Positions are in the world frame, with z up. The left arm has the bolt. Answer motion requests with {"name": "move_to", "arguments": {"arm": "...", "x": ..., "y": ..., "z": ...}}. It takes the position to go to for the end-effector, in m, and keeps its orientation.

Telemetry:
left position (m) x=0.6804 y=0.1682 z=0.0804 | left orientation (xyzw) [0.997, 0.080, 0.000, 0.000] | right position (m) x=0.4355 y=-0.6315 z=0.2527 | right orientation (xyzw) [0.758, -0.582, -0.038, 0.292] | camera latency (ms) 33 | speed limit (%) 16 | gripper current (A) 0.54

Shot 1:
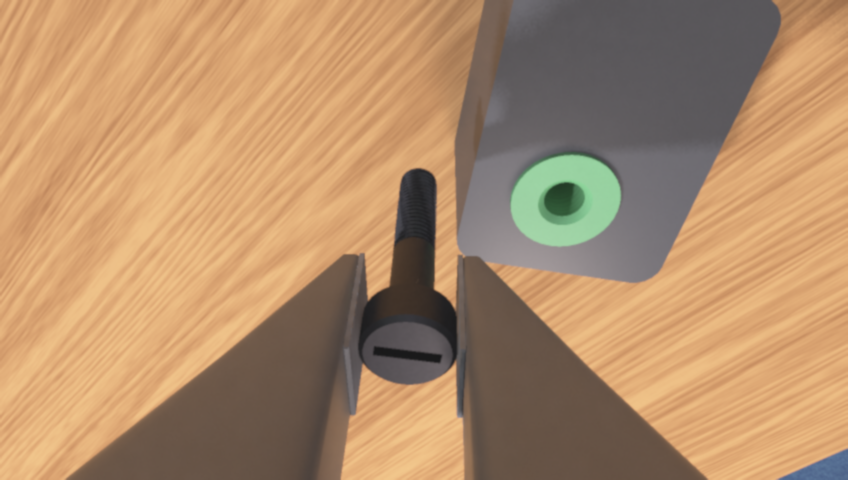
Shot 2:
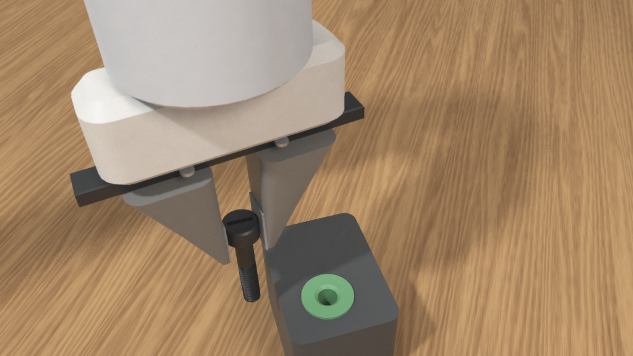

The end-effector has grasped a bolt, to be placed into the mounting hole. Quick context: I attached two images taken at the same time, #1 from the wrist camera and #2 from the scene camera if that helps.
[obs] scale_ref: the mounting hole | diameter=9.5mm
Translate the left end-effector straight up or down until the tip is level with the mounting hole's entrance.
{"name": "move_to", "arguments": {"arm": "left", "x": 0.6804, "y": 0.1682, "z": 0.0723}}

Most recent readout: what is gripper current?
0.54 A
